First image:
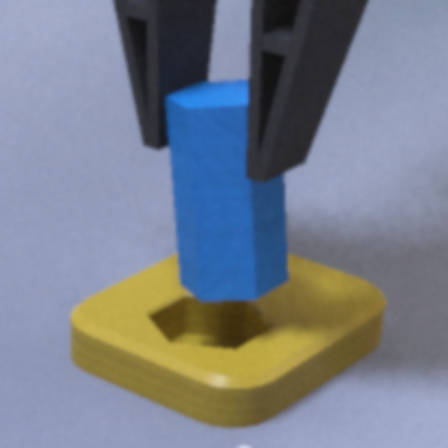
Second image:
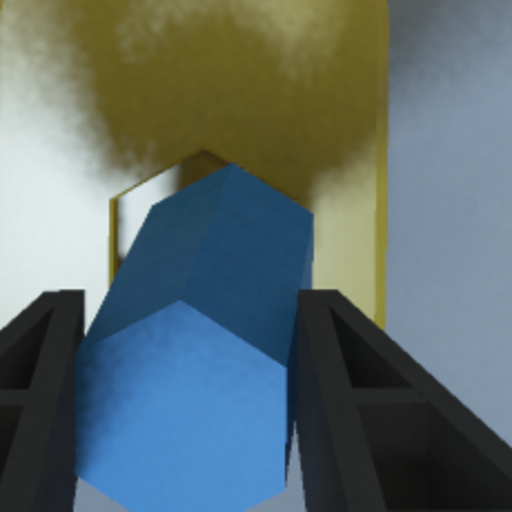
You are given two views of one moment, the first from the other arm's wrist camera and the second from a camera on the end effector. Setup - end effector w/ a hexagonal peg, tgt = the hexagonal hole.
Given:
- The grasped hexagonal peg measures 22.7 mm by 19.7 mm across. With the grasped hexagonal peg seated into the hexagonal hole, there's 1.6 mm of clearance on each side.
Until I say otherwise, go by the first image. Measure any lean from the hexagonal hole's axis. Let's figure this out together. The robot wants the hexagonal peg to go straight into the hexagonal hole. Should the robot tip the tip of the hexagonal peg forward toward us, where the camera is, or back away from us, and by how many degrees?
Back away from us, 4 degrees.
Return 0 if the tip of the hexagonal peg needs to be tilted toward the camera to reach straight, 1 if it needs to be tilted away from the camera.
1
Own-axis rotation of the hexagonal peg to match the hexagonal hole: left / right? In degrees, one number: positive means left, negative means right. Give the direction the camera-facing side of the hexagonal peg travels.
0
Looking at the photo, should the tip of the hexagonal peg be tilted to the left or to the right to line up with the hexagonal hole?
To the left.
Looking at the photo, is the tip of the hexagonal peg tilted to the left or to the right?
To the right.
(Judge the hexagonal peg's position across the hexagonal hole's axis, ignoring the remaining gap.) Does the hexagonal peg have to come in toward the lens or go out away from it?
in
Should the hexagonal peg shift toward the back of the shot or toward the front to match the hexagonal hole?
Toward the front
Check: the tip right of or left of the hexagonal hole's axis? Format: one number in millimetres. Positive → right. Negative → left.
4.4
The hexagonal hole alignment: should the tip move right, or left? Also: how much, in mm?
Left, 4.4 mm
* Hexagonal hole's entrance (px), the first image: (209, 319)
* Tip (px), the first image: (233, 282)
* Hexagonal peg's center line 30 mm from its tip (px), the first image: (225, 138)
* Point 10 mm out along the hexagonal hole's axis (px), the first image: (212, 276)
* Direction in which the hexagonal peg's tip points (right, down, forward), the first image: [0.12, 0.86, 0.50]
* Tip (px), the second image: (231, 256)
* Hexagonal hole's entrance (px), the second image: (203, 254)
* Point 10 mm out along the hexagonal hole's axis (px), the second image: (204, 286)
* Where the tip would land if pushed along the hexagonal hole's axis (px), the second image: (230, 230)
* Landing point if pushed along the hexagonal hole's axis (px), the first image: (230, 319)
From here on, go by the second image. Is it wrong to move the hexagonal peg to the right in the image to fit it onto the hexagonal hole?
Yes
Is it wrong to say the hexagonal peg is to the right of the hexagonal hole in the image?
No
